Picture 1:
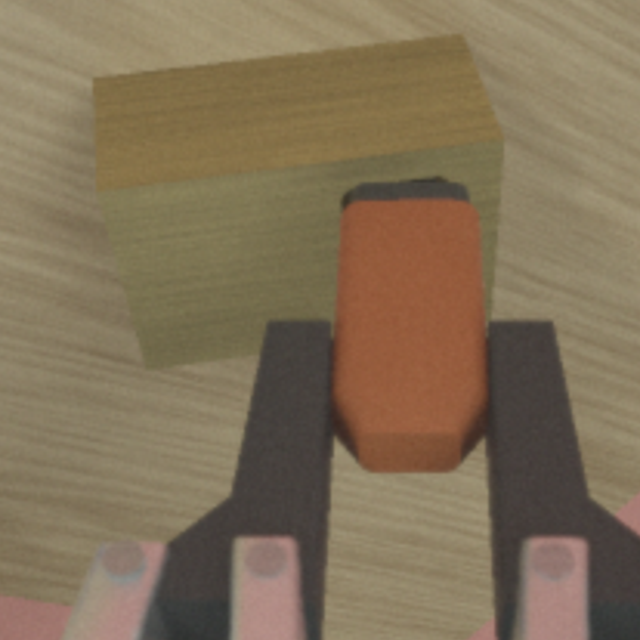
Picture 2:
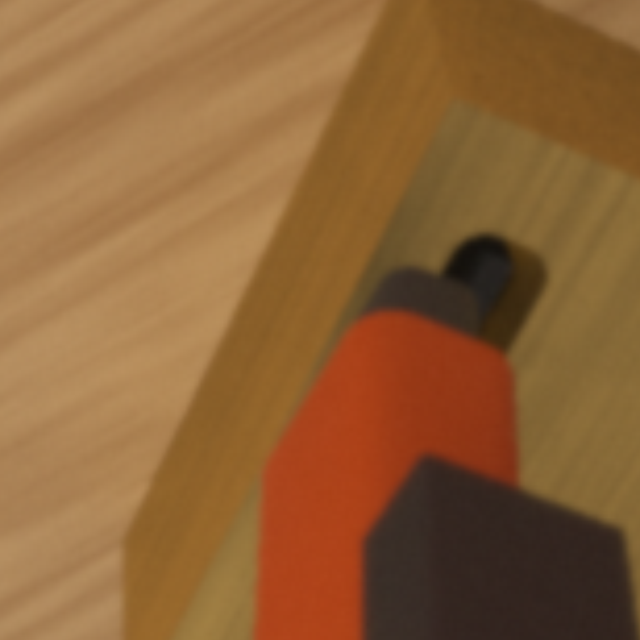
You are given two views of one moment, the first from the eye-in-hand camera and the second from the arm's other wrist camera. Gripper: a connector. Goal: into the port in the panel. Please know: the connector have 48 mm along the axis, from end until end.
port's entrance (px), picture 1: [396, 202]
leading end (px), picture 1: [410, 201]
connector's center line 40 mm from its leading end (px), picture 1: [409, 403]
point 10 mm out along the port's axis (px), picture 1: [408, 243]
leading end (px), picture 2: [386, 361]
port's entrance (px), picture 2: [459, 340]
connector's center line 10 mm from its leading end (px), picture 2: [385, 453]
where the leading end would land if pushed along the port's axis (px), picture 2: [375, 301]
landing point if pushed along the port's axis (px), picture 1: [398, 163]
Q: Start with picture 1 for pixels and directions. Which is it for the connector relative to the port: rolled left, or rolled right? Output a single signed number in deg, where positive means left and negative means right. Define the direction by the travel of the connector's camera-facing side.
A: 0
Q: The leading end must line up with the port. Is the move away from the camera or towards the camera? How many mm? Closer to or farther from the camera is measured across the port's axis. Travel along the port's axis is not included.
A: away, 7 mm
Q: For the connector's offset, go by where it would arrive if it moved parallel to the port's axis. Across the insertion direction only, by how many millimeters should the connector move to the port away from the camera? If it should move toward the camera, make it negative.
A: +7 mm
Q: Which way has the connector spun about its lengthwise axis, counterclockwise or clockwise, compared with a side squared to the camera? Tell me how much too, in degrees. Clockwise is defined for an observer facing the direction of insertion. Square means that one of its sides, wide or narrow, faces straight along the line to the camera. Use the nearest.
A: 0°
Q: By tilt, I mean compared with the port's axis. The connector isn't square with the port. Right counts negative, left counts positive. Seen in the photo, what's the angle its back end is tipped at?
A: 11°
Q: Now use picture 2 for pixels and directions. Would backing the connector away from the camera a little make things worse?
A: No
